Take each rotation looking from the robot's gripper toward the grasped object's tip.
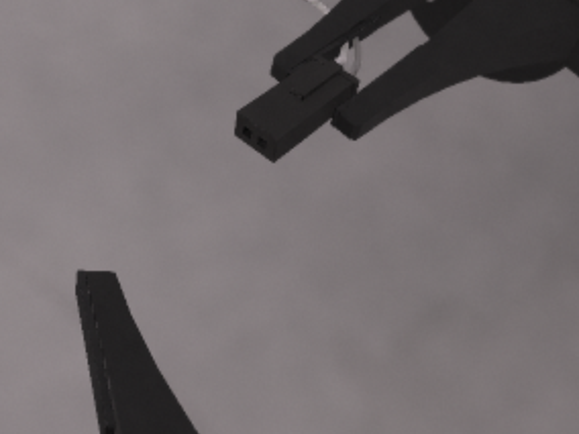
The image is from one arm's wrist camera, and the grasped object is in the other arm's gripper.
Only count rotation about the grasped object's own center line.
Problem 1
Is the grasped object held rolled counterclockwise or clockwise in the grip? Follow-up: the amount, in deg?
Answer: Clockwise, 6°
